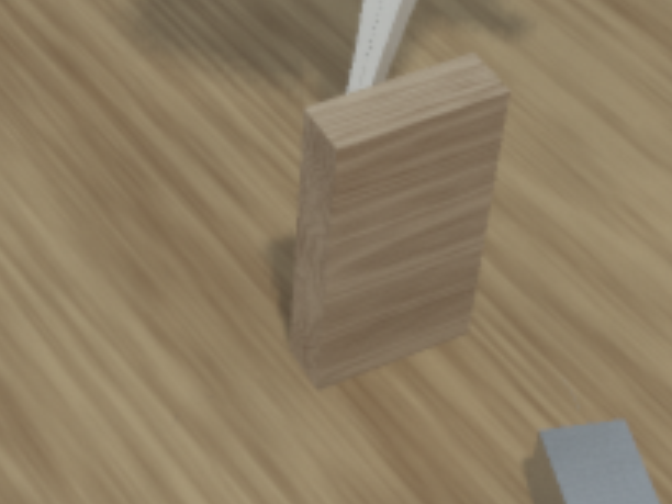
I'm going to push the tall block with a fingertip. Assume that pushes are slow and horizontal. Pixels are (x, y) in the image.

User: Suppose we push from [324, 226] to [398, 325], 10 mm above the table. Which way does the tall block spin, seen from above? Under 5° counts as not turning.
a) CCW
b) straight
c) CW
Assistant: c
